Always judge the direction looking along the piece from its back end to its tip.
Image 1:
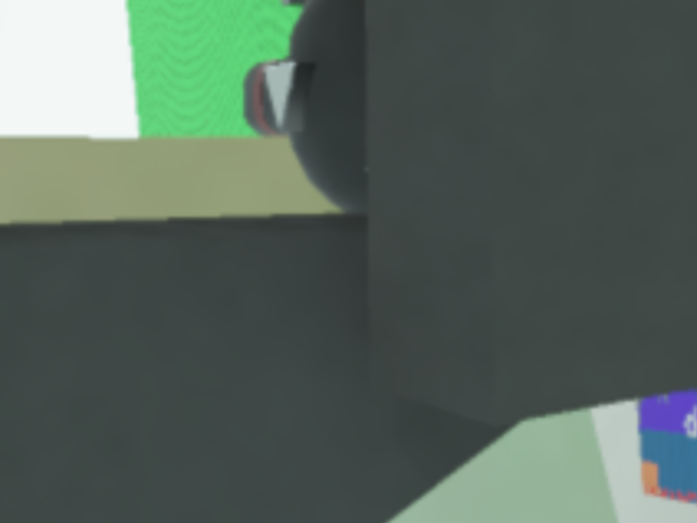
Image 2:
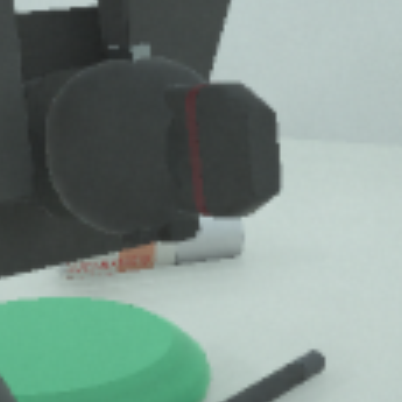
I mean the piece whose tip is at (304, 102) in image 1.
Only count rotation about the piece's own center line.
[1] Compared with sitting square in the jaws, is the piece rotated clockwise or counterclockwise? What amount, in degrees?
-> counterclockwise, 1°
